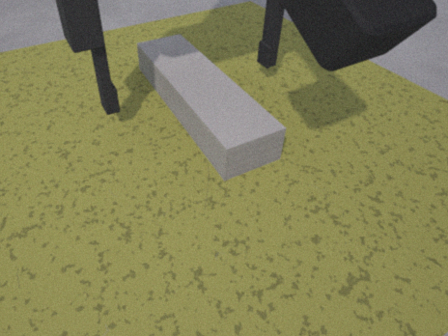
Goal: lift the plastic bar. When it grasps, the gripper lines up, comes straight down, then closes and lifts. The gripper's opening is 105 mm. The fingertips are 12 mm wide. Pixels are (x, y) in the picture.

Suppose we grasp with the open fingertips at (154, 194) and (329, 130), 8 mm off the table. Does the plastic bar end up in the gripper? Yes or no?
Yes
